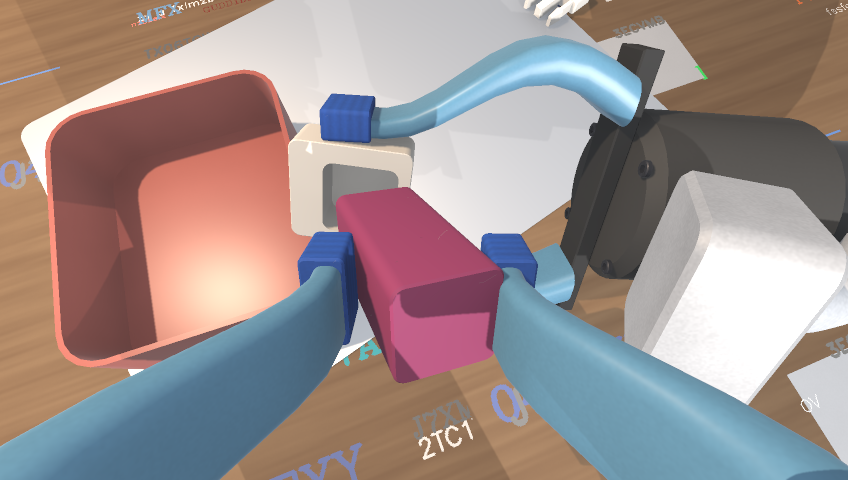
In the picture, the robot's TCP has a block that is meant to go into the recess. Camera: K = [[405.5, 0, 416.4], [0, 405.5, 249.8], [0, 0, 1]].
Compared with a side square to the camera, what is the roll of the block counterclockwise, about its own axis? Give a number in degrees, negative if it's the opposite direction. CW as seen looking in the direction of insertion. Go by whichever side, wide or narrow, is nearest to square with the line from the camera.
-29.0
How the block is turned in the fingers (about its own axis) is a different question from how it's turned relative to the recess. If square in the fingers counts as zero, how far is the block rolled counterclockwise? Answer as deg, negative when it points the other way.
1.0
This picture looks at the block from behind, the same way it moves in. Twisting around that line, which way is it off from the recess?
Counterclockwise.
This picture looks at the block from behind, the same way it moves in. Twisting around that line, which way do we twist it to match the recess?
Clockwise.
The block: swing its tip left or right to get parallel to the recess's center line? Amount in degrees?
right, 19.7 degrees
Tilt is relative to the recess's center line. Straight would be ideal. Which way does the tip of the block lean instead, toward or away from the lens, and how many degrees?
Away from the lens, 11.6°
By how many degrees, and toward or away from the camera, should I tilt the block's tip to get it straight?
11.6 degrees, toward the camera.
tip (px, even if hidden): [377, 227]
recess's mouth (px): [359, 201]
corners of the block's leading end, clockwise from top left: [336, 197], [411, 186], [412, 253], [343, 266]
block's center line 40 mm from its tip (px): [432, 304]
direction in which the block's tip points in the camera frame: [-0.36, -0.43, 0.83]
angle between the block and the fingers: 21.3 degrees
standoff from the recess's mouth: 14.0 mm
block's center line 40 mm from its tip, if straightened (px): [356, 325]
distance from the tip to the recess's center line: 7.2 mm
